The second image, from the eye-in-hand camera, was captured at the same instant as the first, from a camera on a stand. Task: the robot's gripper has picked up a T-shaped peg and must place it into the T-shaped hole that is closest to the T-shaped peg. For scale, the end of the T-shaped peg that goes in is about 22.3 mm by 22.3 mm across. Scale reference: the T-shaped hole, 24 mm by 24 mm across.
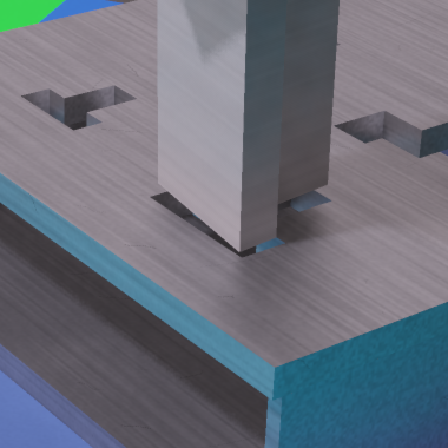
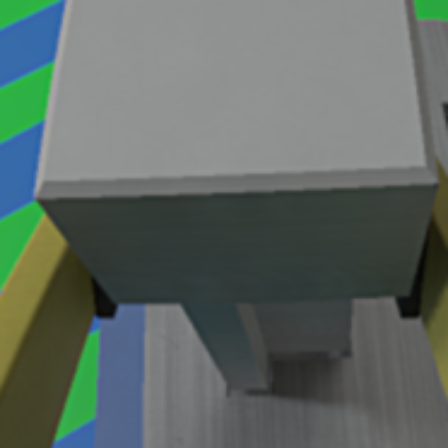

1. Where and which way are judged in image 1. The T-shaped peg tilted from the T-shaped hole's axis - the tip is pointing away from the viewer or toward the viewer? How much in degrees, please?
8° away
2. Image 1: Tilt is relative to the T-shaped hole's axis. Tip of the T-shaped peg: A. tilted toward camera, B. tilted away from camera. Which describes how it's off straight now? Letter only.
B
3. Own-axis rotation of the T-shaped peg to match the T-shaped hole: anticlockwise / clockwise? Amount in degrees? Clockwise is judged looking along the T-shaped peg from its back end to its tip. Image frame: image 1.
2° anticlockwise
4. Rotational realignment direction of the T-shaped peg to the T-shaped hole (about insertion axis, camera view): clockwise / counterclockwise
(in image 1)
counterclockwise
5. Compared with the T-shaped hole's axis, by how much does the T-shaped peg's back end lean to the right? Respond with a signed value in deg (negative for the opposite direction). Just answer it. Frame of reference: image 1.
-1
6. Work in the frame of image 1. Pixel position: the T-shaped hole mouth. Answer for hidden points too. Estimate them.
[254, 207]
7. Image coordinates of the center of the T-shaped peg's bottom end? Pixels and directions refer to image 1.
[255, 194]
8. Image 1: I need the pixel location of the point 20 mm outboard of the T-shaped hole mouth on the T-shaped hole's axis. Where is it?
[261, 91]
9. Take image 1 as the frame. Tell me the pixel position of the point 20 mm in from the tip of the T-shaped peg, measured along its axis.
[259, 85]
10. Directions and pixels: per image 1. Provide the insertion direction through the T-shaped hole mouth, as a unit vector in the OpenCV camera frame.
[-0.05, 0.86, 0.51]
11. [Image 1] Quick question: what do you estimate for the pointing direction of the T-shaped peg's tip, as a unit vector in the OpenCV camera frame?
[-0.02, 0.78, 0.62]
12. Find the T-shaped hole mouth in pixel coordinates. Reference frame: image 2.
[288, 335]
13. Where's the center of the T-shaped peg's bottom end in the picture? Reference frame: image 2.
[289, 331]
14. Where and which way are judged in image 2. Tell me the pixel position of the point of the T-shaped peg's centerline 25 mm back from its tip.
[281, 287]
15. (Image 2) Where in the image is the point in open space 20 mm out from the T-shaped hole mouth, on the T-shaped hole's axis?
[293, 292]
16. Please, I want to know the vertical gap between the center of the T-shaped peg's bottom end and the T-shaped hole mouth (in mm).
2.3
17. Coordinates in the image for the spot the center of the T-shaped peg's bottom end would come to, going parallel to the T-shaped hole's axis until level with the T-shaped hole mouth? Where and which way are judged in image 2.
[288, 335]
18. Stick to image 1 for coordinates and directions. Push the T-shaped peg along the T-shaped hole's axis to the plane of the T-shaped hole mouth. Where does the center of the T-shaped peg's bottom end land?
[255, 207]
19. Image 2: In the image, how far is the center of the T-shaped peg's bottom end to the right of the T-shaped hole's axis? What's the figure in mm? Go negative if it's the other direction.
0.1
